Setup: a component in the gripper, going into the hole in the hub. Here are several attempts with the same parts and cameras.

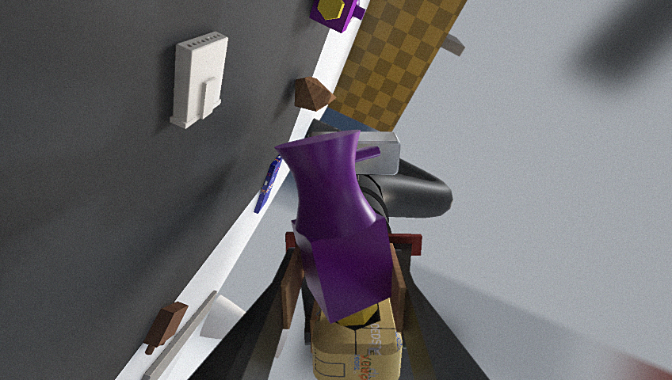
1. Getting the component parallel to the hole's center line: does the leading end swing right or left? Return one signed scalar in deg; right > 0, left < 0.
-12
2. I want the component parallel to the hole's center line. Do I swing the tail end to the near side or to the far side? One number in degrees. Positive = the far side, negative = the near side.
-1
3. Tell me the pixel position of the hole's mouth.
[354, 310]
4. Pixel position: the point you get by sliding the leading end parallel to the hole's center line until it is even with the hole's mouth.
[354, 317]
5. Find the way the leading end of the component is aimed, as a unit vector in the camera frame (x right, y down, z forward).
[0.20, 0.95, 0.25]
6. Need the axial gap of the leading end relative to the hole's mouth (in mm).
2.5 mm

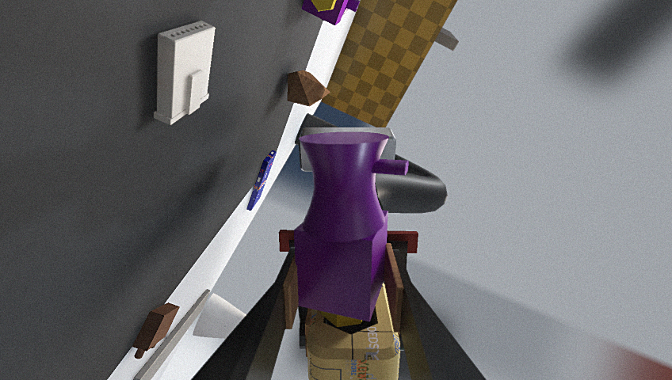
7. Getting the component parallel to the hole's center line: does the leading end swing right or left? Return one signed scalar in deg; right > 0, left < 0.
0
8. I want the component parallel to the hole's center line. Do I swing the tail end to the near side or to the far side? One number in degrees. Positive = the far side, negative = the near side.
0
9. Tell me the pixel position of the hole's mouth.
[350, 312]
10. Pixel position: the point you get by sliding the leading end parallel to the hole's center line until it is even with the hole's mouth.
[344, 312]
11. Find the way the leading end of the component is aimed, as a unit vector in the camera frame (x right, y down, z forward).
[0.00, 0.96, 0.29]
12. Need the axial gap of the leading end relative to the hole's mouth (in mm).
0.2 mm

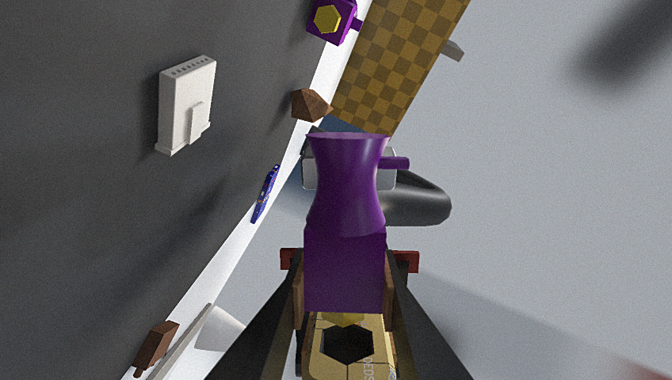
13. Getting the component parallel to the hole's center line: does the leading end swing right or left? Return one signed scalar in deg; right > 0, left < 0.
0
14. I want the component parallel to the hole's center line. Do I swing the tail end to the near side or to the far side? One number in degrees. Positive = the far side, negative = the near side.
-1
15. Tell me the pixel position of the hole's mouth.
[346, 341]
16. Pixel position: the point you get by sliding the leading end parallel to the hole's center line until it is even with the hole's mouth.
[342, 335]
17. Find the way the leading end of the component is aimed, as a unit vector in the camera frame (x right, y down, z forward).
[-0.02, 0.97, 0.25]
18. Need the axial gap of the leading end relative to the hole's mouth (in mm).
10.9 mm

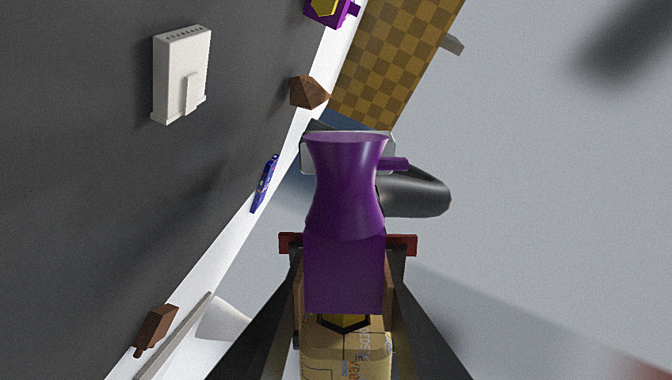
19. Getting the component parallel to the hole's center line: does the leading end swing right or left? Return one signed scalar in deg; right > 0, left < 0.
0
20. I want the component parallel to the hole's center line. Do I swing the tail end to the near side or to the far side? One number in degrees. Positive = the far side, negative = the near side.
0
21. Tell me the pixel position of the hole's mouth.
[343, 313]
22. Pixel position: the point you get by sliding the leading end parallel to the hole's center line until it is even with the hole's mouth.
[343, 313]
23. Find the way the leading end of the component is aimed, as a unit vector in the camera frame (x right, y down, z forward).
[-0.01, 0.96, 0.28]
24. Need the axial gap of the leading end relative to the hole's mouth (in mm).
0.7 mm

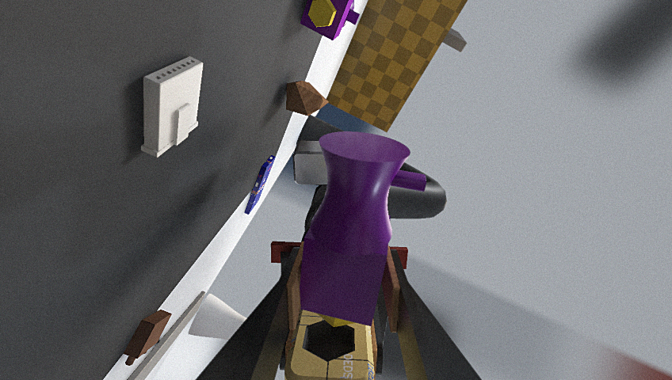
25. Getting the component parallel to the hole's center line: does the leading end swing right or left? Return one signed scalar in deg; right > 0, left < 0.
5
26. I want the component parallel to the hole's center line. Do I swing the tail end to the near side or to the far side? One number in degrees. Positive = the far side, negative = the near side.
6
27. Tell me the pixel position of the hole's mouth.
[329, 337]
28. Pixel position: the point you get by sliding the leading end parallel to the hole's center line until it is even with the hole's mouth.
[337, 333]
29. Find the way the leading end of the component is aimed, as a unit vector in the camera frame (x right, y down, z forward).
[-0.13, 0.91, 0.39]
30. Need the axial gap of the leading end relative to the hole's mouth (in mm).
11.8 mm
